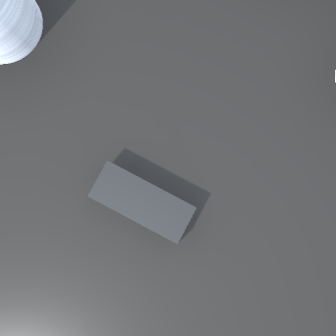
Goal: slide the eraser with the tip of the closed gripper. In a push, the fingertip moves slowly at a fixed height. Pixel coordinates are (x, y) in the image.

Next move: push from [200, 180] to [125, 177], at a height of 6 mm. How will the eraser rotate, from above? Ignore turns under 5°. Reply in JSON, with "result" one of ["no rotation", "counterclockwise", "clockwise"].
{"result": "counterclockwise"}
